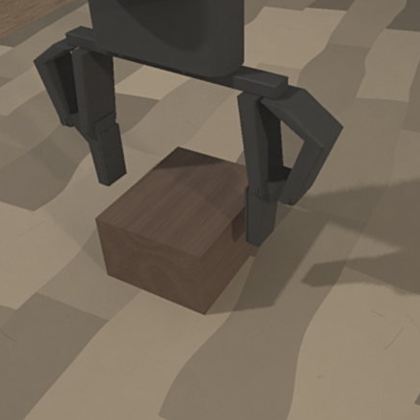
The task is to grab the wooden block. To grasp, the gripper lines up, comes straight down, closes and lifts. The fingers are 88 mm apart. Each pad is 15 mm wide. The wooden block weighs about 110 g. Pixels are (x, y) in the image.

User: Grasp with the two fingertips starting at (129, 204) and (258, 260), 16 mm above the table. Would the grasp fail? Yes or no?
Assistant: No
